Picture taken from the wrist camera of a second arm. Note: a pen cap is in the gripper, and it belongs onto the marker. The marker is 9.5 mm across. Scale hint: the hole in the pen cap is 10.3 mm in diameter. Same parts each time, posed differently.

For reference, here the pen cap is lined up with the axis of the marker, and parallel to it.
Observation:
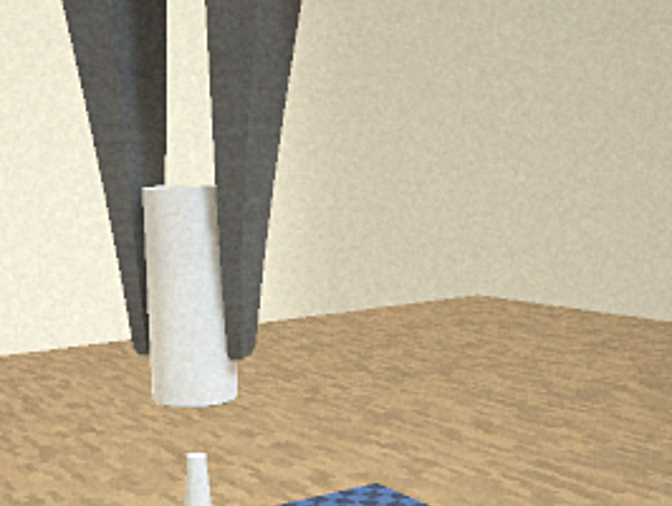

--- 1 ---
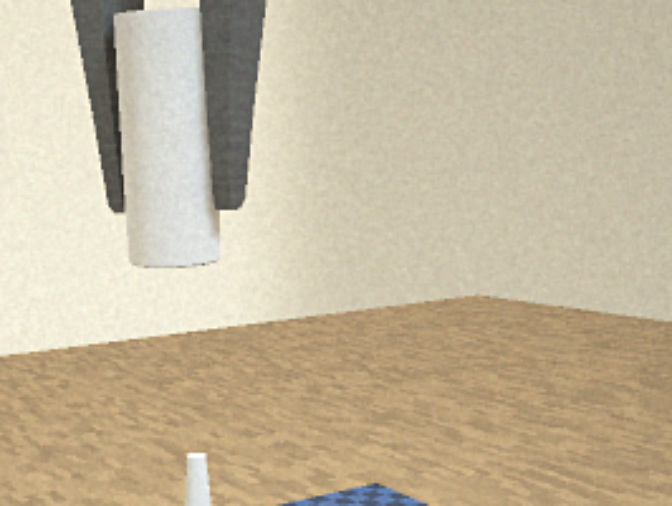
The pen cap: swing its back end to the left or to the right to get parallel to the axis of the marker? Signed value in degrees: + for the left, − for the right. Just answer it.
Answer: -0.1
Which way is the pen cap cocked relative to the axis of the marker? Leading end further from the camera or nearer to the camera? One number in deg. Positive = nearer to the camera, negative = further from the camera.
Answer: -3.6
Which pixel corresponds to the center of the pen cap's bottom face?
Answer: x=174, y=260
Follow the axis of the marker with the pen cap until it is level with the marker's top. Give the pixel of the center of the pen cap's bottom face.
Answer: x=181, y=463

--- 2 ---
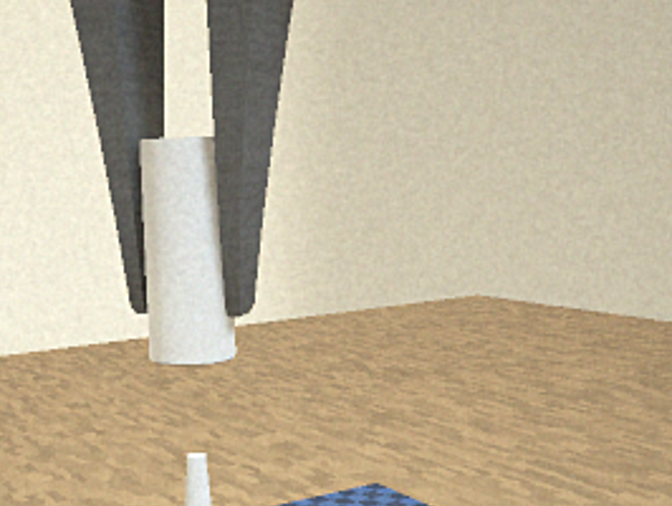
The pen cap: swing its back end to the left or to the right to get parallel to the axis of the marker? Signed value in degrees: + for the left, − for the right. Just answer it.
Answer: 0.1
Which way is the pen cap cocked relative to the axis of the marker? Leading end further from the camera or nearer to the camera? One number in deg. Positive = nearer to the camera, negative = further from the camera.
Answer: 0.0
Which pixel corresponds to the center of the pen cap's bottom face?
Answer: x=192, y=357
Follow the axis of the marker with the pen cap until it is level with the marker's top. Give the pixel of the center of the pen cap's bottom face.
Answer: x=195, y=454

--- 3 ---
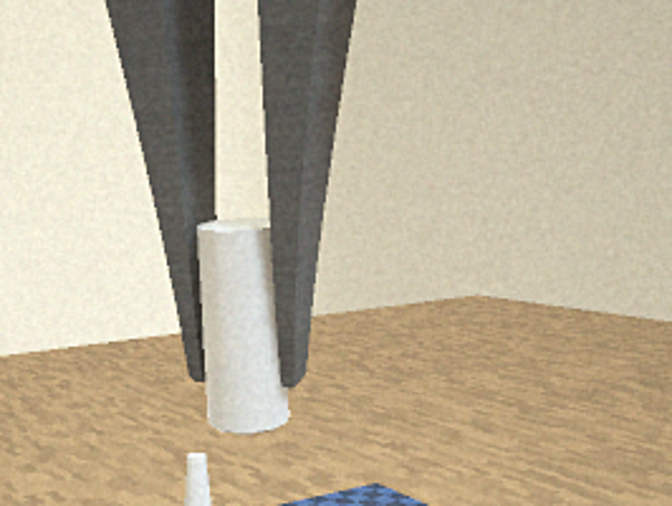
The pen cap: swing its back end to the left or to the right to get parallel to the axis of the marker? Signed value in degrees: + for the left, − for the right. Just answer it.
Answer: -1.6
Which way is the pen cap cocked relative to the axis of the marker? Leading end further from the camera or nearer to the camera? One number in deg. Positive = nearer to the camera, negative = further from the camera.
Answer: -4.2
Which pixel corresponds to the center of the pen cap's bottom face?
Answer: x=248, y=420
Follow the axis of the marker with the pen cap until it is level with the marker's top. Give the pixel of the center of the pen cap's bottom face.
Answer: x=248, y=442

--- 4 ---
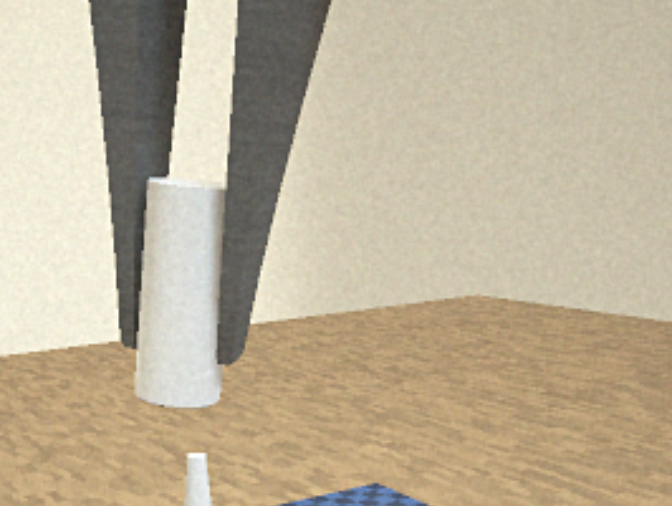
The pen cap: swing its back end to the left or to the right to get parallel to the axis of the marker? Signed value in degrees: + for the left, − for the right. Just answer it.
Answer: 6.7
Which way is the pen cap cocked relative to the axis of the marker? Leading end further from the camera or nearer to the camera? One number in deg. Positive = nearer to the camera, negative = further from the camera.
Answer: -3.1
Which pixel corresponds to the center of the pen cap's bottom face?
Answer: x=177, y=396
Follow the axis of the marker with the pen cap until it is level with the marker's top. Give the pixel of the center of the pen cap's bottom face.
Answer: x=179, y=457

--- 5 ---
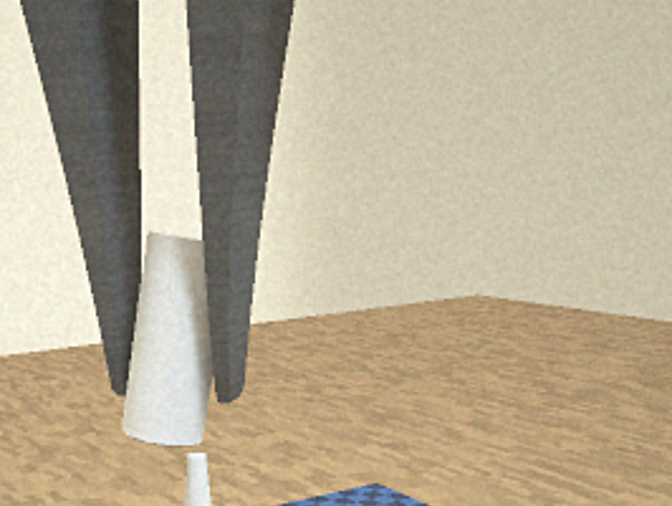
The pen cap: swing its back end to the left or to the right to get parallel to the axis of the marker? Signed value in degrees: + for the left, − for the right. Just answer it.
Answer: 10.5
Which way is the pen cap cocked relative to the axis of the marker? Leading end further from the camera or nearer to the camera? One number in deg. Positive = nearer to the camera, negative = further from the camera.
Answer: 1.9
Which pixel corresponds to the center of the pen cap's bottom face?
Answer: x=162, y=435
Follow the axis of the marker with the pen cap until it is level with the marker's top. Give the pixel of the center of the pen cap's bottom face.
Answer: x=162, y=450

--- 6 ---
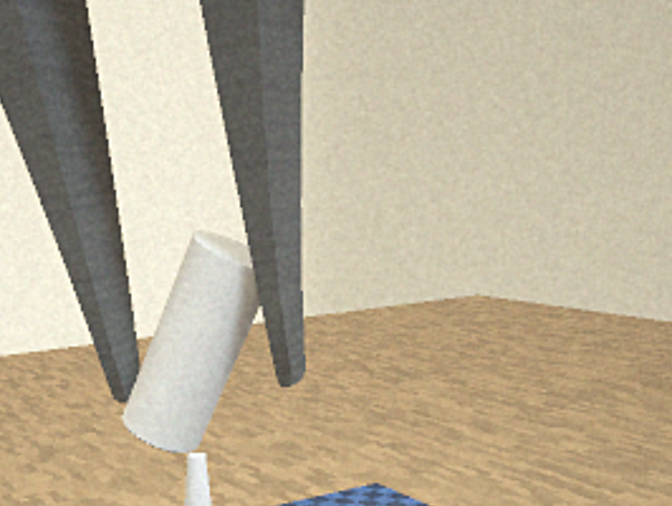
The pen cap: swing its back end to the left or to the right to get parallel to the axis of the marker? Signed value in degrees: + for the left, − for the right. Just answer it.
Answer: 22.9
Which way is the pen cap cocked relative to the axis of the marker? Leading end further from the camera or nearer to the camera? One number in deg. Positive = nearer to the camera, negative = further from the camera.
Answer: -10.2
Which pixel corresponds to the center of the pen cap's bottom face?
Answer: x=160, y=431
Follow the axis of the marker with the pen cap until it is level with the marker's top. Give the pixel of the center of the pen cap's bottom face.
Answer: x=161, y=450

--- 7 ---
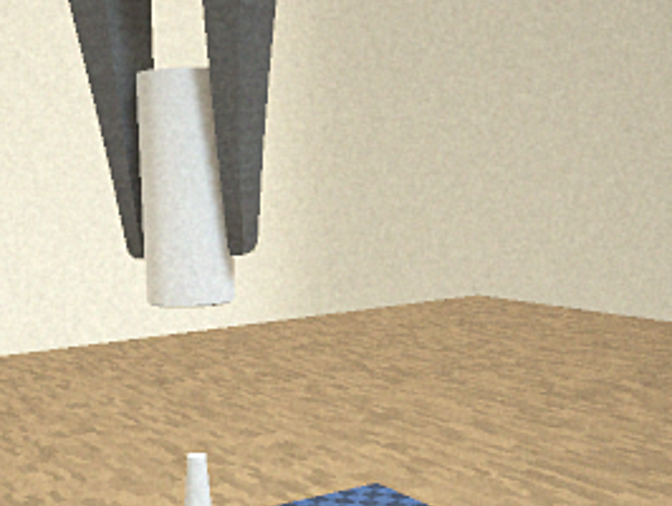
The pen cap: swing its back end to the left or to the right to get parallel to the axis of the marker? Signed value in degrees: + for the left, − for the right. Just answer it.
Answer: 0.0
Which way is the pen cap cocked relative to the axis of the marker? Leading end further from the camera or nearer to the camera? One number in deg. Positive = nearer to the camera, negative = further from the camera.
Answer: 0.3
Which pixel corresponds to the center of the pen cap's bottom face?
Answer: x=190, y=301
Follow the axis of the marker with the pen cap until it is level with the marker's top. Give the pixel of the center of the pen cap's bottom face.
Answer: x=195, y=454
